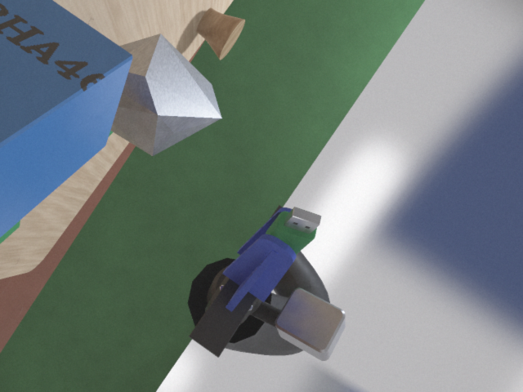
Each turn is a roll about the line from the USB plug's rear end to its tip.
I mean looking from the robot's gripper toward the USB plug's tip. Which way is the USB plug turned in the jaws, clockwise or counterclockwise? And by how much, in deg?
clockwise, 18 deg
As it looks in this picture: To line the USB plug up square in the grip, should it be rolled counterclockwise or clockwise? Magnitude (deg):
clockwise, 18 deg
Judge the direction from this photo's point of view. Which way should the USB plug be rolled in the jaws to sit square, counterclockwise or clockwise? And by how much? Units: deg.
clockwise, 18 deg
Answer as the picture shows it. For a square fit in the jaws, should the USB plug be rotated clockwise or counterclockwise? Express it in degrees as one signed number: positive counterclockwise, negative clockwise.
-18
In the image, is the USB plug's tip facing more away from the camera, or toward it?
toward
